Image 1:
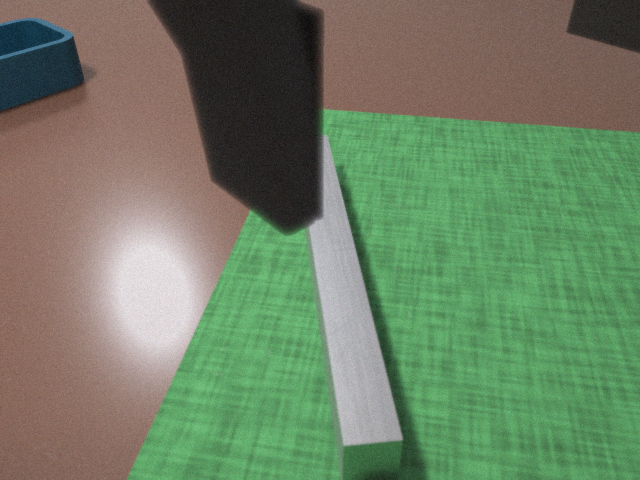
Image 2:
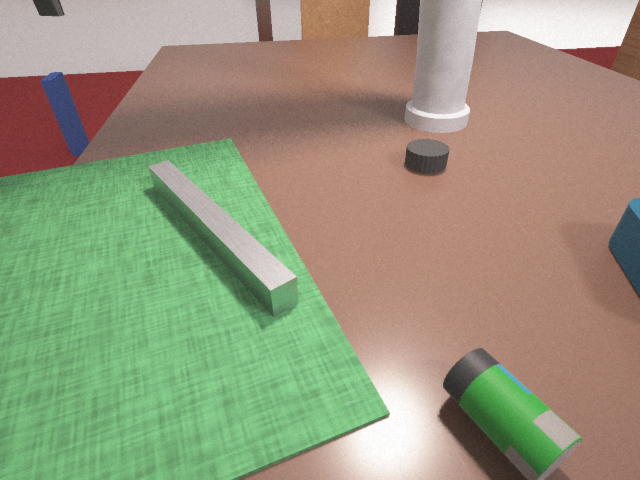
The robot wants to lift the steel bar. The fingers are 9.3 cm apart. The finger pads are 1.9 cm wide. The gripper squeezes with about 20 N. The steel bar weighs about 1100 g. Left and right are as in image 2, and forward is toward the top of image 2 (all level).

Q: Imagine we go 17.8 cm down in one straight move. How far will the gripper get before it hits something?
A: About 17.2 cm
